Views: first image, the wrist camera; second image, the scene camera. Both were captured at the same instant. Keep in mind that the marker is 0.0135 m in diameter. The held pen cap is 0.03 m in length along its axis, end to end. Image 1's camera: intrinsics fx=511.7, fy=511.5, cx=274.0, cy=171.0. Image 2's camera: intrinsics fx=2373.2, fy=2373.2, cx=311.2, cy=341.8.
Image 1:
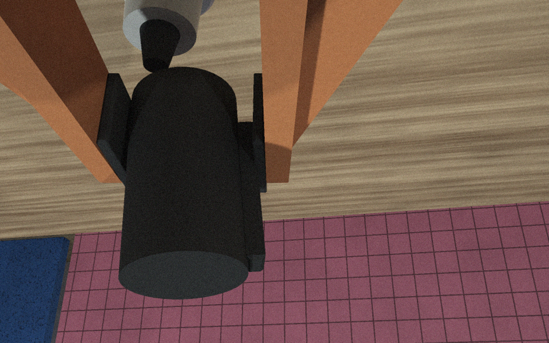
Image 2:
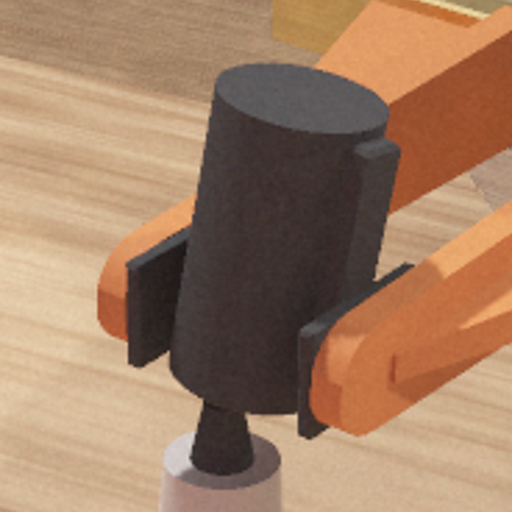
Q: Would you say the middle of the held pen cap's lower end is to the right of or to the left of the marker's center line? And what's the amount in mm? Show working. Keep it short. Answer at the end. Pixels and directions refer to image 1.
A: Leading end at [184, 102], marker at [155, 65]
Gap along the axis ≈ 5.7 mm
Pushed straight on, it lands at [187, 73]
Its miss has a component of 32.5 px to the right
Scale that way ≈ 6.24 px/mm
Offset = 32.5 / 6.24 = 5.2 mm
Answer: 5.2 mm right
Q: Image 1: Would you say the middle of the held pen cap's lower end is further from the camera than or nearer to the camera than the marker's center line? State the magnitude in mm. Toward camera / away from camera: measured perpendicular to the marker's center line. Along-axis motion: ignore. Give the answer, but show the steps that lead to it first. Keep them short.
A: Image 1: leading end at [184, 102], marker at [155, 65]
Image 2: leading end at [250, 375], marker at [223, 400]
Let g be the gap along the axis, d the offset away from image 1's camera, and s the offset to the right in image 1
s ≈ 5.2 mm
In image 1 it looks 4.9 mm out along the axis: 0.8 g + 0.6 d - 0.02 s = 4.9
In image 2 it looks 2.6 mm out along the axis: 0.86 g - 0.31 d - 0.4 s = 2.6
Solving: g = 5.7 mm, d = 0.7 mm
Answer: 0.7 mm further
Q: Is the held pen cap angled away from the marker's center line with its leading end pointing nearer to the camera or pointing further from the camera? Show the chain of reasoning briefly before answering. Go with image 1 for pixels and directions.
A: If it were straight, the held pen cap would be seen about 56° from end-on
It's seen about 49° from end-on
Its rear end leans 56 - 49 = 7° nearer to the camera, so its leading end points further from the camera
Answer: Further
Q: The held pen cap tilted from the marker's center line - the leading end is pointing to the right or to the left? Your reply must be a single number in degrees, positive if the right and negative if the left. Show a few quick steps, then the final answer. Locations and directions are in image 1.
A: Leading end at [184, 102]
20 mm back along its center line: [184, 211]
If it were straight, that would be at [174, 217]
The difference has a component of 9.4 px to the right
At about 7.15 px/mm, that's 9.4 / 7.15 = 1.3 mm
Its rear end leans asin(1.3 / 20) = 4° that way, so its leading end points to the left
Answer: -4
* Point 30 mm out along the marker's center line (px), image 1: [132, 242]
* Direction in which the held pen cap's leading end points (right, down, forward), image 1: [-0.09, -0.84, 0.54]
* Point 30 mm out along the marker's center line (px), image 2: [229, 130]
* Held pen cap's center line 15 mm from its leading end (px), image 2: [275, 239]
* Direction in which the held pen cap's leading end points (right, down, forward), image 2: [-0.17, 0.88, 0.45]
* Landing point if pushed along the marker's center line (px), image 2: [248, 424]
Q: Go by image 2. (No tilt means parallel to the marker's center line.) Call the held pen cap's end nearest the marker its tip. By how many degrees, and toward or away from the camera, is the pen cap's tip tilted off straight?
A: 2 degrees, toward the camera.
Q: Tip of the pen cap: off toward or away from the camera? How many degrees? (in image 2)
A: Toward, 2°
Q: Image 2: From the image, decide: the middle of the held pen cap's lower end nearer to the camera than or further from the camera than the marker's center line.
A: Nearer
